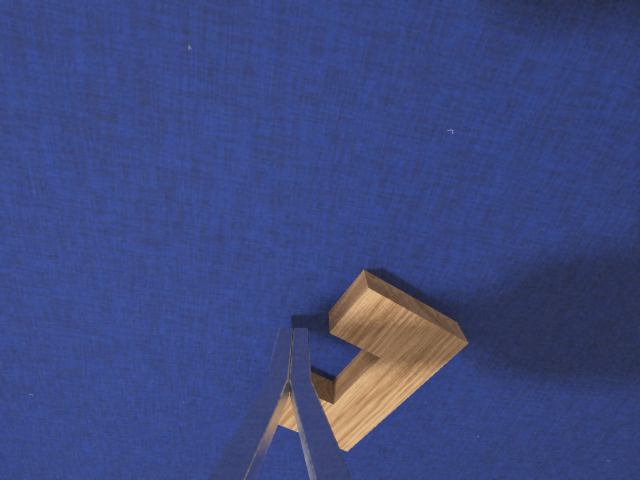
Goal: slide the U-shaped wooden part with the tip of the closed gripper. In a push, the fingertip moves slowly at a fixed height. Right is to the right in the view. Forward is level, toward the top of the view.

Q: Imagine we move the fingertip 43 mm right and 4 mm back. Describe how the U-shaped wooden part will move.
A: It slides, and turns clockwise by about 20° (seen from above).

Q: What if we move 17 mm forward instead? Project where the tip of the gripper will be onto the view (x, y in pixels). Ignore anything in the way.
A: [292, 307]

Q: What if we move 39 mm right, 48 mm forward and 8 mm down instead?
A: [382, 238]

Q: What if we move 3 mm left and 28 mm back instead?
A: [289, 377]

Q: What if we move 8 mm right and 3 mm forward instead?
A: [310, 331]

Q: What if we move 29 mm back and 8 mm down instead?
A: [296, 366]
